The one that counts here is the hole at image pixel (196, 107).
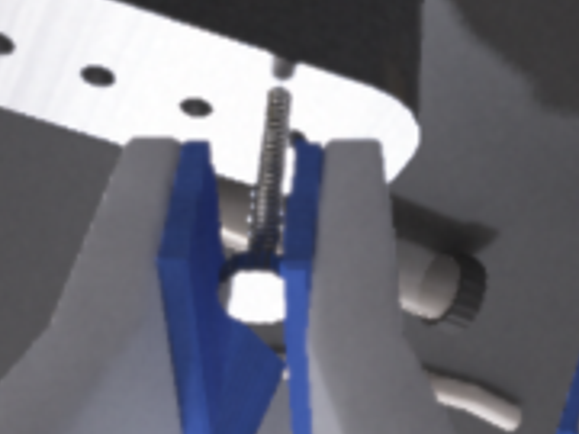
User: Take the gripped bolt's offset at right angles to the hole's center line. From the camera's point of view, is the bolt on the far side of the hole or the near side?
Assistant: The near side

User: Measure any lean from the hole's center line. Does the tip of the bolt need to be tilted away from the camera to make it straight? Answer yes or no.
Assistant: no

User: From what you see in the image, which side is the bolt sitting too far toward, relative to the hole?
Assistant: The right

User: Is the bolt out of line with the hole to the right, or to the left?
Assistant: right
